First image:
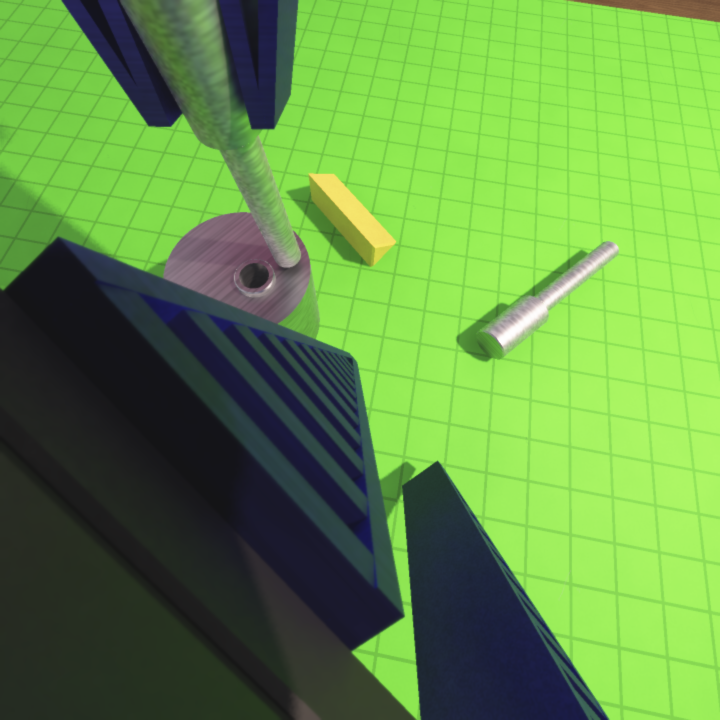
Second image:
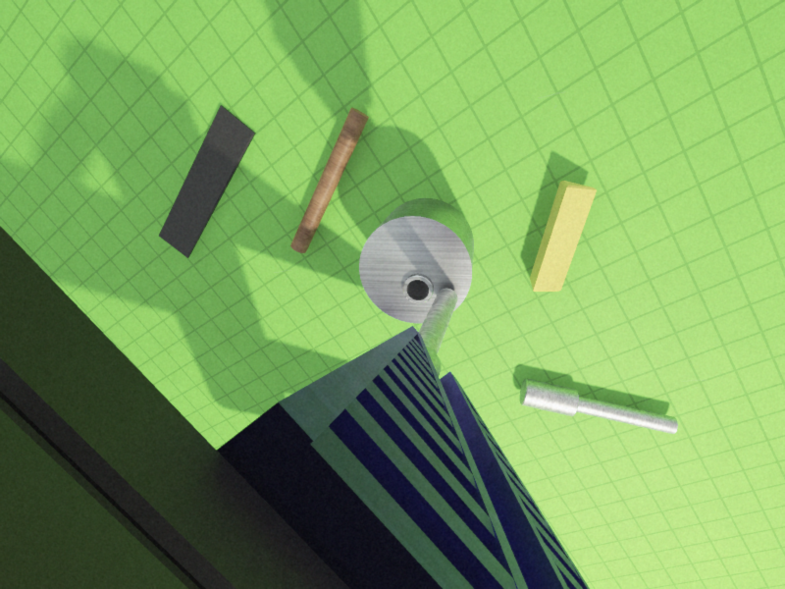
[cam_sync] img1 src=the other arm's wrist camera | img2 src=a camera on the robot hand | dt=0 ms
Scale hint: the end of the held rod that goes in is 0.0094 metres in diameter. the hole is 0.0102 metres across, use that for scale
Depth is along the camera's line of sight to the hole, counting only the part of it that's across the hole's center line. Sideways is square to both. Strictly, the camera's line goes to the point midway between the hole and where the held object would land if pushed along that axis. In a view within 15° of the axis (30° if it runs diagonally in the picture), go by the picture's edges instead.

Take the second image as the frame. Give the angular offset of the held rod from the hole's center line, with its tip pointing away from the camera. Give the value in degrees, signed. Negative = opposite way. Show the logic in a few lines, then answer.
Tip at [447, 297]
30 mm back along its center line: [433, 330]
If it were straight, that would be at [441, 330]
The difference has a component of 2.6 px farther from the camera
At about 2.31 px/mm, that's 2.6 / 2.31 = 1.1 mm
Its back end leans asin(1.1 / 30) = 2° that way, so its tip points closer to the camera
Answer: -2
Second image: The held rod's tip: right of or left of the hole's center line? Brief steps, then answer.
Tip at [447, 297], hole at [417, 290]
Gap along the axis ≈ 0.6 mm
Pushed straight in, it lands at [447, 297]
Its miss has a component of 30.4 px right
Scale that way ≈ 2.24 px/mm
Offset = 30.4 / 2.24 = 13.6 mm
Answer: right
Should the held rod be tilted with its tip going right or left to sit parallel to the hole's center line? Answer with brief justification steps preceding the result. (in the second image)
Tip at [447, 297]
30 mm back along its center line: [433, 330]
If it were straight, that would be at [441, 330]
The difference has a component of 7.5 px left
At about 2.65 px/mm, that's 7.5 / 2.65 = 2.8 mm
Its back end leans asin(2.8 / 30) = 5° that way, so its tip points right
Answer: left
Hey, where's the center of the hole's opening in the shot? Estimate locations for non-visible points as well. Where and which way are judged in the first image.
[254, 275]
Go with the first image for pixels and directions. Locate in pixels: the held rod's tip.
[287, 255]
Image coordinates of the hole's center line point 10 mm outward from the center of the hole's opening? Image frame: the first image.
[246, 258]
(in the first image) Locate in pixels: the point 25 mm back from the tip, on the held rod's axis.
[267, 208]
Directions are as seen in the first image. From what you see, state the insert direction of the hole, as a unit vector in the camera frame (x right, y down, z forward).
[-0.02, 0.33, 0.94]
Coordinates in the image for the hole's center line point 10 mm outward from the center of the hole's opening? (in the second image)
[414, 299]
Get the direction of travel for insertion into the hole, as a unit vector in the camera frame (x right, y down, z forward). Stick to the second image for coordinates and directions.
[0.20, -0.40, 0.90]
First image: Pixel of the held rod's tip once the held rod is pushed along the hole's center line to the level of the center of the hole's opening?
[287, 256]
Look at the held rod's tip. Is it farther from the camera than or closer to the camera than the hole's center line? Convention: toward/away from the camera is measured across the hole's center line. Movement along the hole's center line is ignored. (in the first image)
farther
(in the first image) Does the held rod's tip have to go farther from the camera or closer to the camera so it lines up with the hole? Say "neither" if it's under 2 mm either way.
closer
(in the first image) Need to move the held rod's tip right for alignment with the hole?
no
